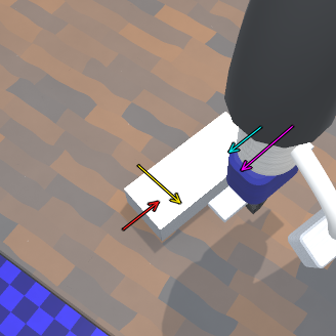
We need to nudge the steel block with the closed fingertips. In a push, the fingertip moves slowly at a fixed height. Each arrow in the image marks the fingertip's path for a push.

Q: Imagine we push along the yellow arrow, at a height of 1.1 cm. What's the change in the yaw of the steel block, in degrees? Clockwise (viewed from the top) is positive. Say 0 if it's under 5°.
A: -30
